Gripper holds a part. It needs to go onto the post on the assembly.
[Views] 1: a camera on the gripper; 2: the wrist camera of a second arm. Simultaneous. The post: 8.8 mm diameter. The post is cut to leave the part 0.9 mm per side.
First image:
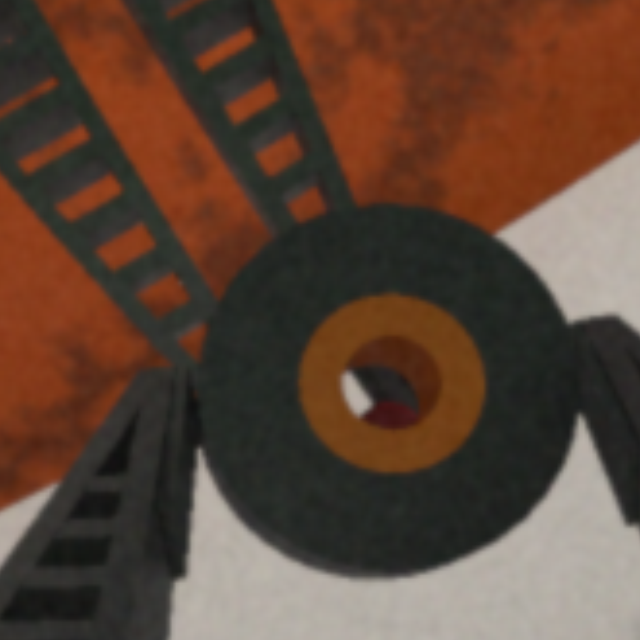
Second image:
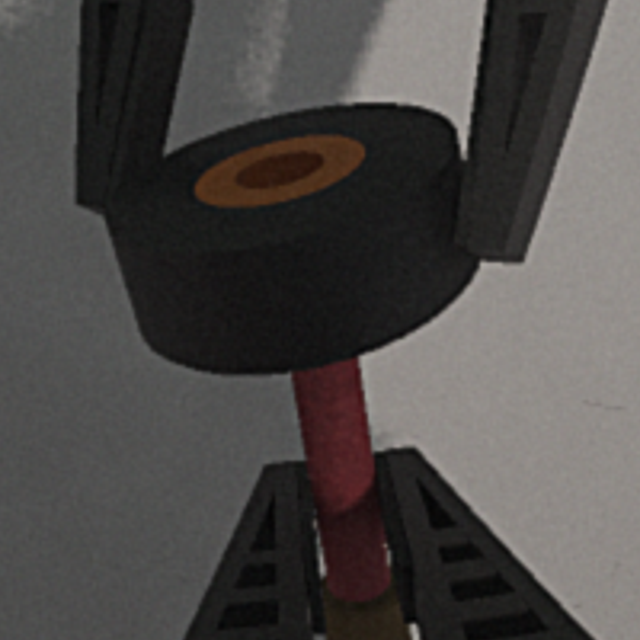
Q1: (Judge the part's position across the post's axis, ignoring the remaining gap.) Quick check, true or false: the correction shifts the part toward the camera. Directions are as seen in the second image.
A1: False
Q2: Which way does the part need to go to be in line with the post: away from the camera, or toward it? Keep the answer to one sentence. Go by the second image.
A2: It needs to go away from the camera.
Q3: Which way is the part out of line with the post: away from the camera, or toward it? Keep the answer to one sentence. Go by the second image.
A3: It is out of line toward the camera.
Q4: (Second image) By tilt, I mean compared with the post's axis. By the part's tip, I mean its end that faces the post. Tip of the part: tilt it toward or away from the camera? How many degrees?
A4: Away, 3°
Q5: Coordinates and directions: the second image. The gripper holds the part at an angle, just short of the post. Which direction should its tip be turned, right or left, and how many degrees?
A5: Left, 5 degrees
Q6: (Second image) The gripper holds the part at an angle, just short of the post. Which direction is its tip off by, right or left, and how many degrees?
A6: Right, 5 degrees
